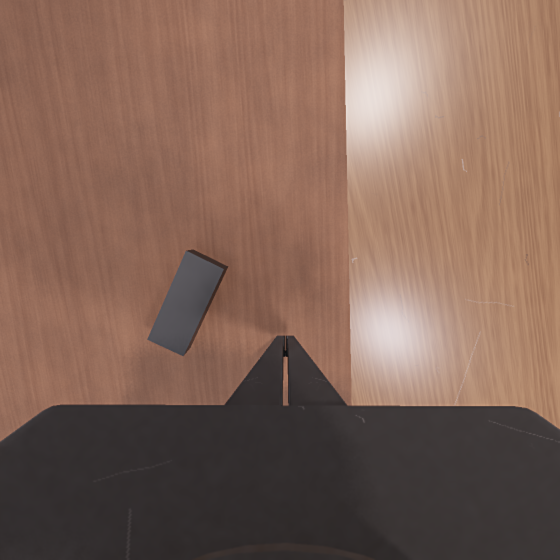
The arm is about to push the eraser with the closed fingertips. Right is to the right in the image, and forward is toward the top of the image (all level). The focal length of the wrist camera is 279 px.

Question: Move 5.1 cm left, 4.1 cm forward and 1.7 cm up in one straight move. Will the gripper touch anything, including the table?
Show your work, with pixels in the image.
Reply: Path of the gripper's tip: [285, 338] to [187, 274]
Height above the table: 0.7 cm to 2.4 cm
Nothing is in the way.
Answer: No
